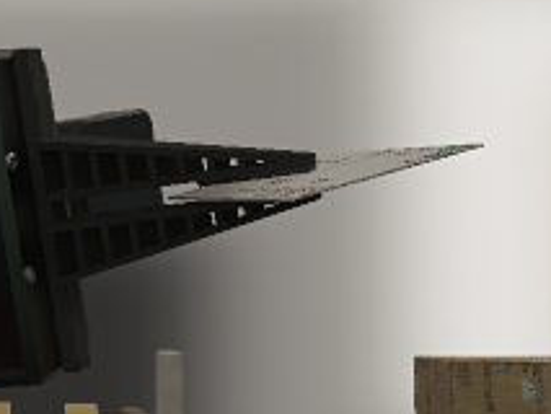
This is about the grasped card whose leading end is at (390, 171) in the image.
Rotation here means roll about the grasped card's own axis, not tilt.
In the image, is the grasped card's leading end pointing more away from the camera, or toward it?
Toward
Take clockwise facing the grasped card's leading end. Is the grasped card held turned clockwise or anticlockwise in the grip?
Anticlockwise
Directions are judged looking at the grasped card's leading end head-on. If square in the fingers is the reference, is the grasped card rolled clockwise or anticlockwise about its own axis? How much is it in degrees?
5° anticlockwise
